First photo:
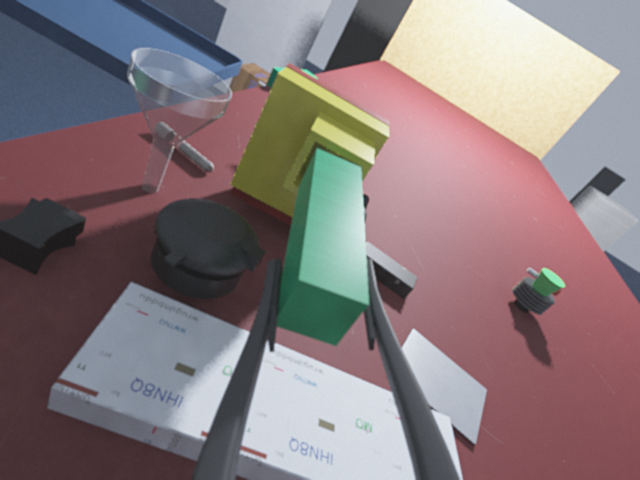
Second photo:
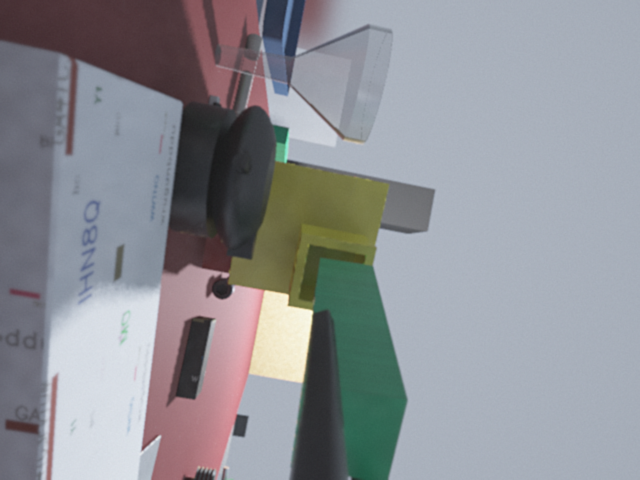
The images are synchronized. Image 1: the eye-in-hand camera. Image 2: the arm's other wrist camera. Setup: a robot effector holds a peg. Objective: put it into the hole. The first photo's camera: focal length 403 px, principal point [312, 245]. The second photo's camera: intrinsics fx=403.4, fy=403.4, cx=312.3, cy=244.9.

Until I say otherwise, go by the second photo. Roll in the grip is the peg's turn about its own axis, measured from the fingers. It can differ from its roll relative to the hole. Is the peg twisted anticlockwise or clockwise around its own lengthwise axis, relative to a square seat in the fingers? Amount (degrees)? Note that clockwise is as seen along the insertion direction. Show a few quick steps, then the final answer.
Across its tip, its midline runs from [316, 282] to [368, 290]
Square in the fingers, that would run from [317, 293] to [368, 279]
So it's rolled about 25° clockwise
So: 25 degrees clockwise
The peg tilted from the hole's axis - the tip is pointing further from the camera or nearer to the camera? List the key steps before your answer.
If it were straight, the peg would be seen about 17° from end-on
It's seen about 22° from end-on
Its rear end leans 22 - 17 = 5° further from the camera, so its tip points nearer to the camera
So: Nearer
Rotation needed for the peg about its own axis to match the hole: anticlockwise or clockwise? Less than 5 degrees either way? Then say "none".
none
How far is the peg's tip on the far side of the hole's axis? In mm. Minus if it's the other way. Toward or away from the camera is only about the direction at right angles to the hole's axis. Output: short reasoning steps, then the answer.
The second photo: tip at [342, 286], hole at [331, 277]
The first photo: tip at [328, 177], hole at [326, 176]
Let g be the gap along the axis, d the offset away from the second photo's camera, and s the offset to the right in the second photo
s ≈ 3.4 mm
In the second photo it looks 5.1 mm out along the axis: 0.27 g + 0.96 d - 0.03 s = 5.1
In the first photo it looks 0.2 mm out along the axis: 0.39 g - 0.26 d - 0.88 s = 0.2
Solving: g = 9.9 mm, d = 2.6 mm
So: 2.6
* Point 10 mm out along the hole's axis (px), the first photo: [323, 183]
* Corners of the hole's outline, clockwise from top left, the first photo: [315, 141], [361, 167], [336, 207], [292, 184]
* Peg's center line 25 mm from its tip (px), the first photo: [327, 204]
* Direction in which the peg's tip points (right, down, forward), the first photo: [0.07, -0.62, 0.78]
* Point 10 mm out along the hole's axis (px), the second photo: [333, 283]
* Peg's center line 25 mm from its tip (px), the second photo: [343, 310]
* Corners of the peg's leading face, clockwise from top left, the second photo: [320, 257], [373, 265], [363, 314], [312, 306]
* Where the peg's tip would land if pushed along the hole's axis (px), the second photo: [340, 280]
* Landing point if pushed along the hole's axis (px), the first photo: [331, 170]
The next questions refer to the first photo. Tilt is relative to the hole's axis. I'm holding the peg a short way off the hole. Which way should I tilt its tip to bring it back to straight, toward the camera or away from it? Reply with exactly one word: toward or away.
away
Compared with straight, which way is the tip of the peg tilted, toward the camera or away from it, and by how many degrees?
Toward the camera, 5°
